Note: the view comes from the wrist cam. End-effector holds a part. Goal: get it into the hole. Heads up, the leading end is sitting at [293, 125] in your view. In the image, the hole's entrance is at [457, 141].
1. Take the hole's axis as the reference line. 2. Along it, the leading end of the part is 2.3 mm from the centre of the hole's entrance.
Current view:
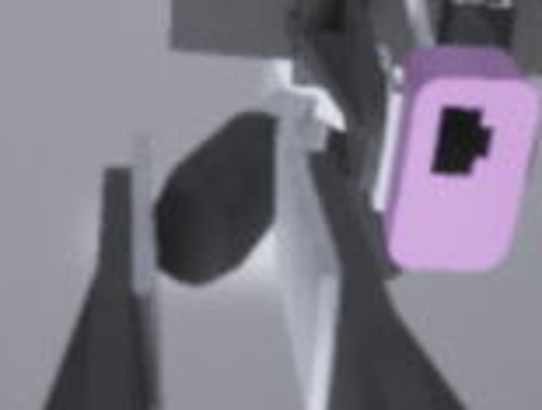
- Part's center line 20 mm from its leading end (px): [245, 177]
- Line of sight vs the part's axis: 28°
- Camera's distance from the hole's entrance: 13.3 cm
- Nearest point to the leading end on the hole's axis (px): [459, 147]
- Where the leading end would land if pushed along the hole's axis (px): [293, 120]

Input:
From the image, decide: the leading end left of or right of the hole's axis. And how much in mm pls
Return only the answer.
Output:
25 mm left

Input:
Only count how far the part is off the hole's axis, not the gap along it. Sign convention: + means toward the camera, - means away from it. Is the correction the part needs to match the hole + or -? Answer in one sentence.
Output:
The correction is -.

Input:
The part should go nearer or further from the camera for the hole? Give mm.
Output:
Further, 11 mm.

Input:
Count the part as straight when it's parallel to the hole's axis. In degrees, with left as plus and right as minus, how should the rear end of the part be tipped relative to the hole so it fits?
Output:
-17°

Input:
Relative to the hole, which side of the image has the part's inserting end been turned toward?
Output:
Right

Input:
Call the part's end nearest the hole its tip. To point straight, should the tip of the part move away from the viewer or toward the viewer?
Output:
toward

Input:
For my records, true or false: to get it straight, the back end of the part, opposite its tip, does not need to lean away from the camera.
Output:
False
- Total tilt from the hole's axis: 18°
